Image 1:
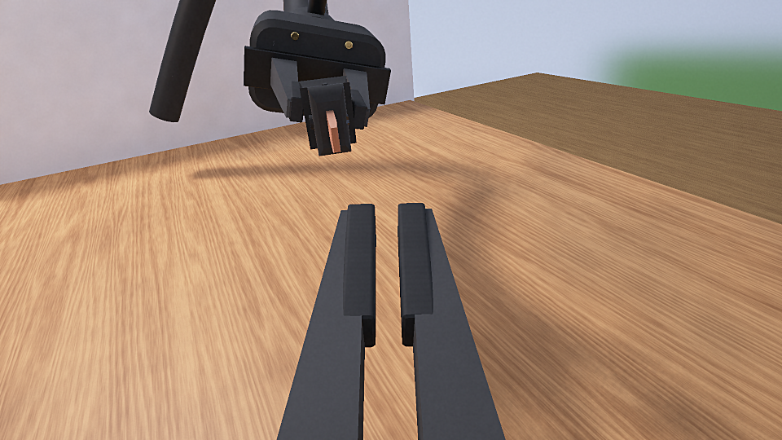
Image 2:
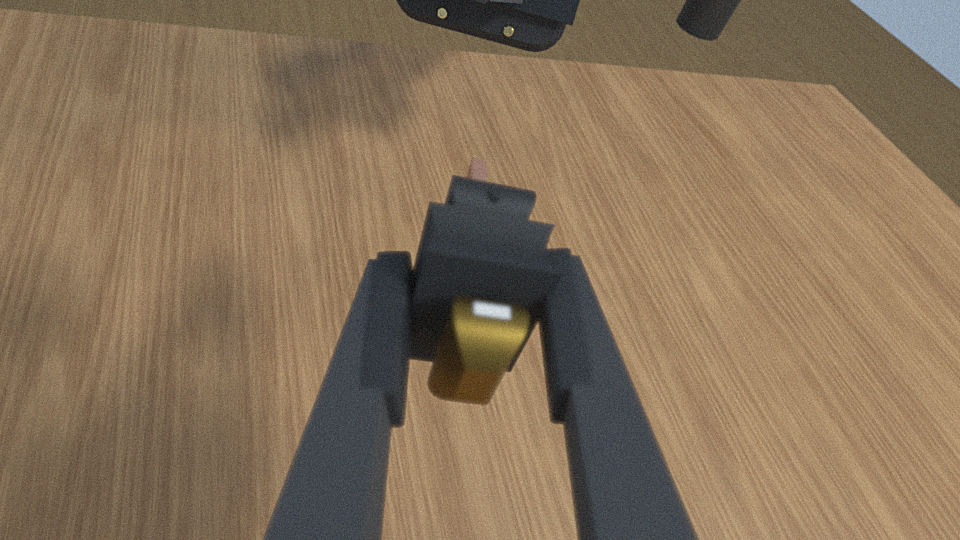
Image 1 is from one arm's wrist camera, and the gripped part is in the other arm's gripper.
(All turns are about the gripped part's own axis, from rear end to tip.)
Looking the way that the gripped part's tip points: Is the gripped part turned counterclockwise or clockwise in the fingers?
Clockwise
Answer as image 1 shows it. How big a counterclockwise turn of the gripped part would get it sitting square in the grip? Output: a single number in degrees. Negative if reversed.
-14.9
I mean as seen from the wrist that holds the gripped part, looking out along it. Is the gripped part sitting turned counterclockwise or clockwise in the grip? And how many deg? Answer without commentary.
Clockwise, 14.9°
